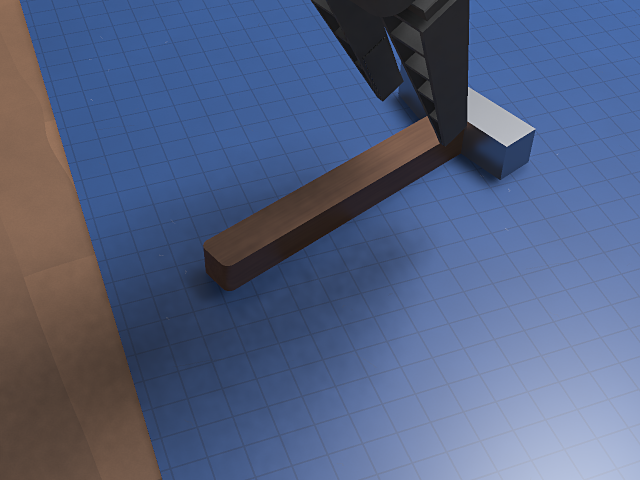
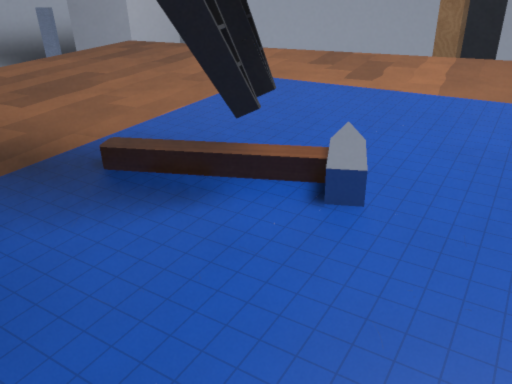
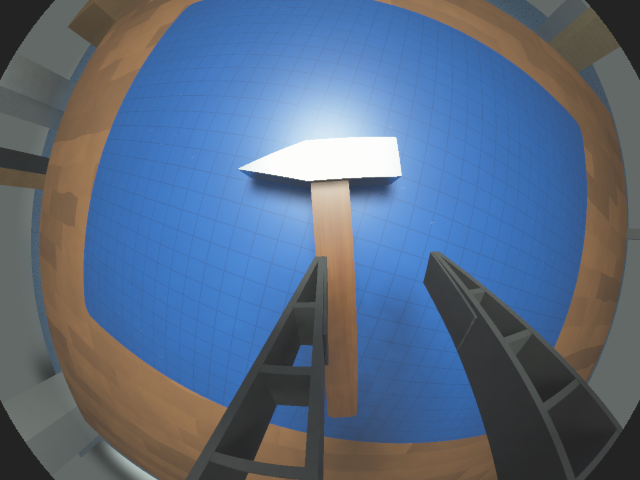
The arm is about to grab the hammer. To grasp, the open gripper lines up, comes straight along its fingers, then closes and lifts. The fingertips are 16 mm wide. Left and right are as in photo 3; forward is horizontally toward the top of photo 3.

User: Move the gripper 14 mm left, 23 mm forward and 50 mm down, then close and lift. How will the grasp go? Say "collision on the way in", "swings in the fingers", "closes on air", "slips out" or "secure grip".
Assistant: secure grip
